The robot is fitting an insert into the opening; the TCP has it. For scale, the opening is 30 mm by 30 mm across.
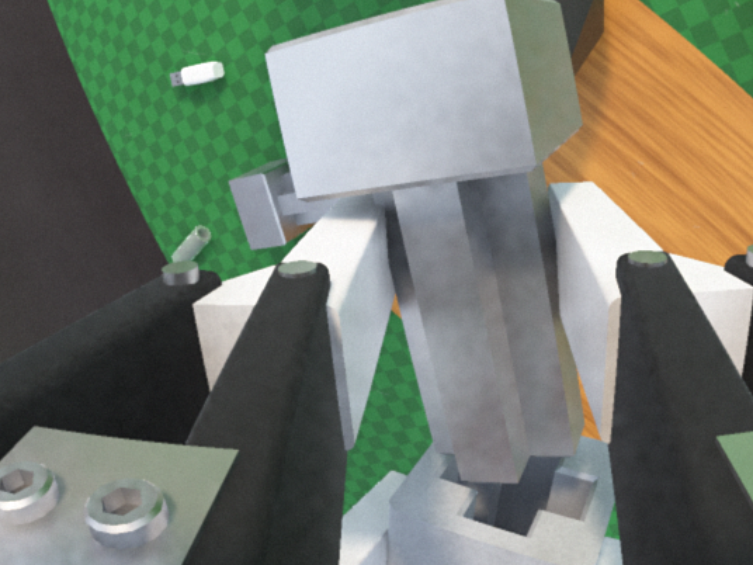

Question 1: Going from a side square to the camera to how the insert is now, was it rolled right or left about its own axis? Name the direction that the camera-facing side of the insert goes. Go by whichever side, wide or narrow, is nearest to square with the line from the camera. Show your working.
Across its tip, its midline runs from [452, 443] to [574, 444]
Square to the camera, that would run from [448, 456] to [574, 430]
So it's rolled about 22° left
Answer: left
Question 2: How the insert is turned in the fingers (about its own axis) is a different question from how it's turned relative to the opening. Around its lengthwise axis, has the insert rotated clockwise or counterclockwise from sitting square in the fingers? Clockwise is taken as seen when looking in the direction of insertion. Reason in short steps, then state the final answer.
Across its tip, its midline runs from [452, 443] to [574, 444]
Square in the fingers, that would run from [448, 454] to [574, 432]
So it's rolled about 20° clockwise
Answer: clockwise
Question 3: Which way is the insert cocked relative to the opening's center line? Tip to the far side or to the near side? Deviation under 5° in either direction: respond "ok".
ok
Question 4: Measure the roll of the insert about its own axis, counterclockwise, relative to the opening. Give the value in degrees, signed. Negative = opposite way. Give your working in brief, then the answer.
Across its tip, its midline runs from [452, 443] to [574, 444]
Matched to the opening, that would run from [453, 441] to [574, 445]
So it's rolled about 2° counterclockwise
Answer: 2
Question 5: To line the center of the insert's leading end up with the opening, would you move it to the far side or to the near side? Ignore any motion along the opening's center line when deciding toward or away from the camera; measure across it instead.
far side
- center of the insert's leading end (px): [511, 444]
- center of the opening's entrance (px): [518, 477]
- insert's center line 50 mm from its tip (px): [462, 201]
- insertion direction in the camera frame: [-0.09, 0.95, 0.28]
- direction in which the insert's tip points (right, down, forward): [0.20, 0.96, 0.18]
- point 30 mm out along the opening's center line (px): [540, 357]
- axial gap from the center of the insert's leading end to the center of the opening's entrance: 9.9 mm
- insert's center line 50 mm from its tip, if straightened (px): [549, 204]
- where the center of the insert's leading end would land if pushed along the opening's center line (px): [505, 480]
